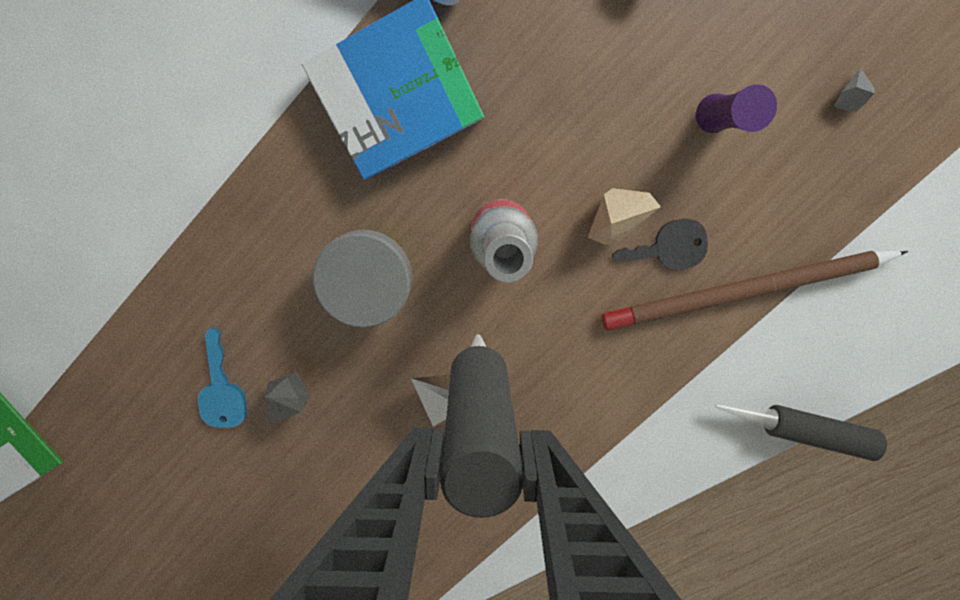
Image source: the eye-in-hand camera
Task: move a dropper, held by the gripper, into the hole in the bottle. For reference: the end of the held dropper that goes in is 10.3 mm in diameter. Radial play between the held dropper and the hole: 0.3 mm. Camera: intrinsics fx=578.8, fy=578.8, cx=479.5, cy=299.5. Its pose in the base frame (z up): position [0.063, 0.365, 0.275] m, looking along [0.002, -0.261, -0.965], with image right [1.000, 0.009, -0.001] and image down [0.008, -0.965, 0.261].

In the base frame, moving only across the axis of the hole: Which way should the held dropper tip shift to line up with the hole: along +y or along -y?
+y
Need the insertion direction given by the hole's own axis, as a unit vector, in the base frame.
[0.00, 0.00, -1.00]
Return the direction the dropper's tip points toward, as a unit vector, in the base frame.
[-0.01, 0.00, -1.00]
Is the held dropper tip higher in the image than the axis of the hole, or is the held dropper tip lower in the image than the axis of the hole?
Lower
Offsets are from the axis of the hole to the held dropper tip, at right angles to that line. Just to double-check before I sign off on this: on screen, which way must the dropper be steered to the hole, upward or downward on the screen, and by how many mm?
Upward, 23.7 mm
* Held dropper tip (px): (477, 337)
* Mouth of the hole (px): (508, 259)
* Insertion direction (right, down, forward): [0.00, -0.26, 0.97]
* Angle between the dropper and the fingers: 1°
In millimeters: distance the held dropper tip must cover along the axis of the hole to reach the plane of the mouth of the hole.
Can't tell exactly when looking along the axis: probably 11 to 33 mm. A side view would settle it.
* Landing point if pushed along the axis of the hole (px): (478, 322)
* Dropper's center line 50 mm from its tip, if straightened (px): (477, 401)
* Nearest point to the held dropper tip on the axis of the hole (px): (510, 268)
